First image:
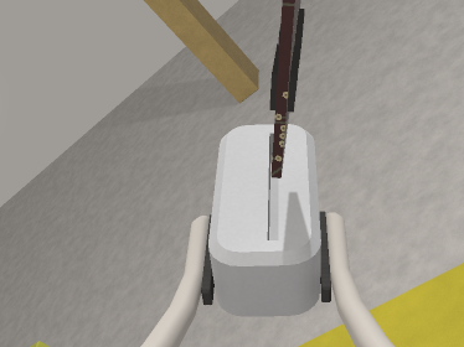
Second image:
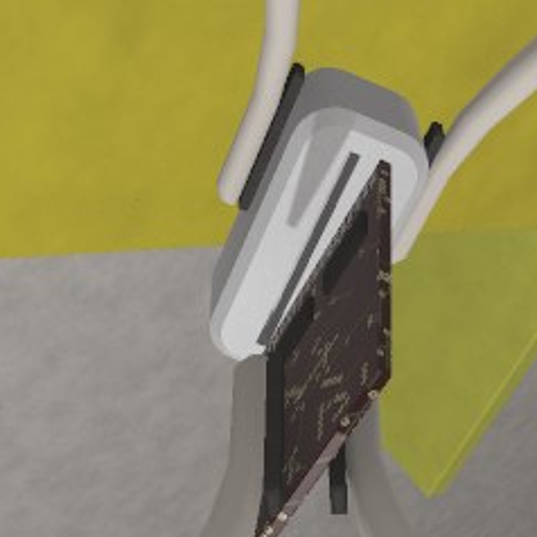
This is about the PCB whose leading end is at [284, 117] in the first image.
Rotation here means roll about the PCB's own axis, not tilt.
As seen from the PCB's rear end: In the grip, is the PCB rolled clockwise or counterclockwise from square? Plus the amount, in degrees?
clockwise, 31.6 degrees

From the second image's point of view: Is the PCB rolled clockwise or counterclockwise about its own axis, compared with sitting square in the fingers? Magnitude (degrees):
clockwise, 31.6 degrees

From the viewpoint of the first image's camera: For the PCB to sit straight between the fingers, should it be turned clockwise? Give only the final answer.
no

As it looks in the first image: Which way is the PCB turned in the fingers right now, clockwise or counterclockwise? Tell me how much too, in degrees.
clockwise, 31.6 degrees
